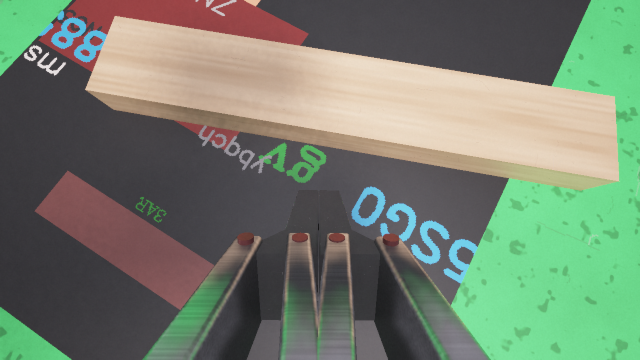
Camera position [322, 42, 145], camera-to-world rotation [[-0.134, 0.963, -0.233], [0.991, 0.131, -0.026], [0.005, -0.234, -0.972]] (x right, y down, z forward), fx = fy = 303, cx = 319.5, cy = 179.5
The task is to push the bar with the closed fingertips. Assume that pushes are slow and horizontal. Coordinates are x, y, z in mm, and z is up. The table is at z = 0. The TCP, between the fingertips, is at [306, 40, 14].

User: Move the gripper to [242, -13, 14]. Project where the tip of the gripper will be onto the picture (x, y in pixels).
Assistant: [228, 68]

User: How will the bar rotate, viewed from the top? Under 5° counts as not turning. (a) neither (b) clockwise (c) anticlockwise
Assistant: b

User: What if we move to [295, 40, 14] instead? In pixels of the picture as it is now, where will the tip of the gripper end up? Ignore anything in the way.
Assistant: [322, 188]

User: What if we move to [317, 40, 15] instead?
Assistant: [315, 238]

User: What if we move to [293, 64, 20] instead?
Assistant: [380, 188]

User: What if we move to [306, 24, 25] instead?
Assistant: [278, 205]

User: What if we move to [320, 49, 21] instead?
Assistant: [336, 249]
